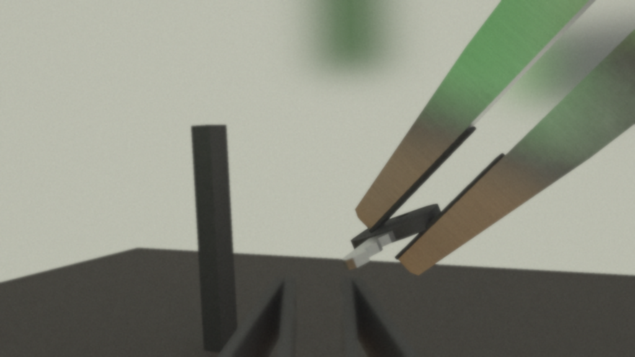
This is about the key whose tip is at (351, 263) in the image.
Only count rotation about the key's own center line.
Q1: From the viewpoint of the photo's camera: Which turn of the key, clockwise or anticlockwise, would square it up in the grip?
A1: anticlockwise
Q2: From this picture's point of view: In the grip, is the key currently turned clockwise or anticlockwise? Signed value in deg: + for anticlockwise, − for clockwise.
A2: -24
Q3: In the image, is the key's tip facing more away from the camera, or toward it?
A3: toward
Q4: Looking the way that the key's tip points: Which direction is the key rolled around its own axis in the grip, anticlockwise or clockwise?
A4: anticlockwise
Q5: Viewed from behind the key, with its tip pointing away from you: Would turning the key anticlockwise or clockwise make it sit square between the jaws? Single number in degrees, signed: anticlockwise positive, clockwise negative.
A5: -24
